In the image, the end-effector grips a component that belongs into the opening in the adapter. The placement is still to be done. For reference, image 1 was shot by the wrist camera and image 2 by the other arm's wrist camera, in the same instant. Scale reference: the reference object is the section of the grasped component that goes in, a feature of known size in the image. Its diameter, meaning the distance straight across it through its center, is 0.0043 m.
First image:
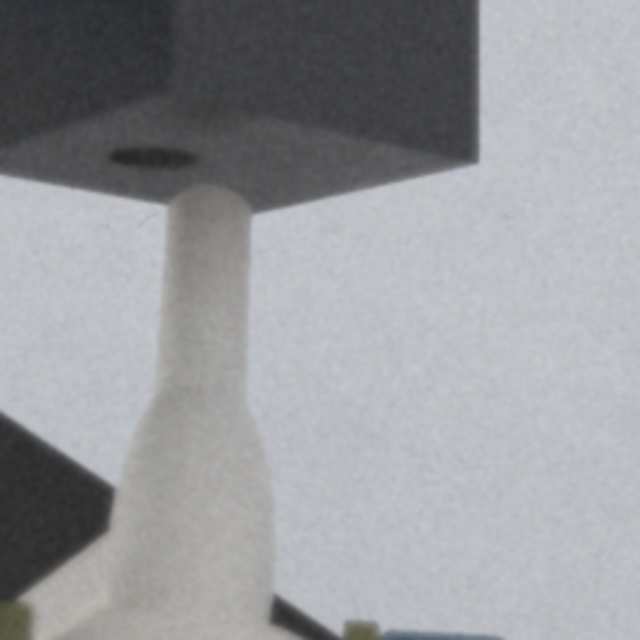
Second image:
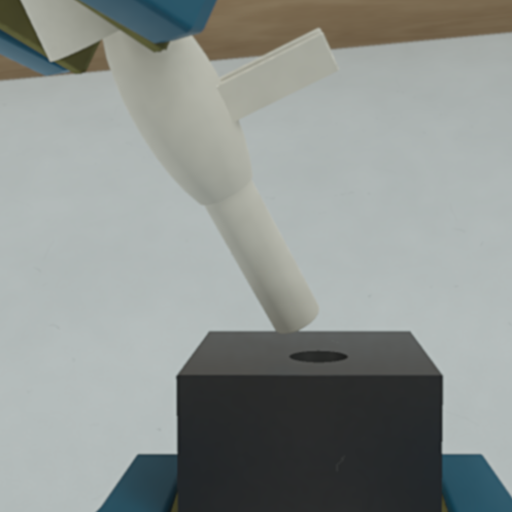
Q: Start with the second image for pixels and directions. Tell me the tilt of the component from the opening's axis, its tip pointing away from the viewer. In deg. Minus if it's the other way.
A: 22

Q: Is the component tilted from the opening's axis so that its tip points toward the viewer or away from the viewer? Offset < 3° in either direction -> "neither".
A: away

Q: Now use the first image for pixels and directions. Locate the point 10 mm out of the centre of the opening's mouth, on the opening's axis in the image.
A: [146, 353]

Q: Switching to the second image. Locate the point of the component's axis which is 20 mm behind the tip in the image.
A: [181, 109]

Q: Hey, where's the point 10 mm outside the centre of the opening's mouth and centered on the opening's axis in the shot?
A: [318, 234]

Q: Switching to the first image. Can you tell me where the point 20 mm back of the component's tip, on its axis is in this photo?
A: [192, 544]

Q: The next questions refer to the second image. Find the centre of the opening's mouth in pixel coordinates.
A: [318, 356]

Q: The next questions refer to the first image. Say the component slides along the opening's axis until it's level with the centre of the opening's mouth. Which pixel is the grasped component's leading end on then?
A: [210, 159]

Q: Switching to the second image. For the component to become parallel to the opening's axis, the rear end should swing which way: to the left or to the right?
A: right

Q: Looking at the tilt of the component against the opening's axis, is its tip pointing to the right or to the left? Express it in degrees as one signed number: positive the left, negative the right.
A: -25

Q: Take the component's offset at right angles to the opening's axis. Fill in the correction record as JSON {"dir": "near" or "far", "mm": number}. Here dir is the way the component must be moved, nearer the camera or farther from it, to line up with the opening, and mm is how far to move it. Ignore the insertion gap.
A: {"dir": "near", "mm": 2.3}

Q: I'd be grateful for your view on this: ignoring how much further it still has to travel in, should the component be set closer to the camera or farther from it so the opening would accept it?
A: closer

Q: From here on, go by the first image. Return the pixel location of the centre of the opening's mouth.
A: [154, 158]

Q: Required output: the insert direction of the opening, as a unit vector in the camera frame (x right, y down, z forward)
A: [0.03, -0.98, 0.22]

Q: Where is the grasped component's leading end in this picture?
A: [209, 213]

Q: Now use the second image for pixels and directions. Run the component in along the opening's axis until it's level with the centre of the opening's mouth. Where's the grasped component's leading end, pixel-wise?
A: [297, 351]

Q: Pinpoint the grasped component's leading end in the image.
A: [297, 318]

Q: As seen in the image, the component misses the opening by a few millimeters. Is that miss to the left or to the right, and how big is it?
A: To the left, 1.8 mm

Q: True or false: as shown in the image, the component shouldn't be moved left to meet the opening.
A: True

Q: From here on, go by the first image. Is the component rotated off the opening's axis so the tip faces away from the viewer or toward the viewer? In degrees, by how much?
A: away, 33°
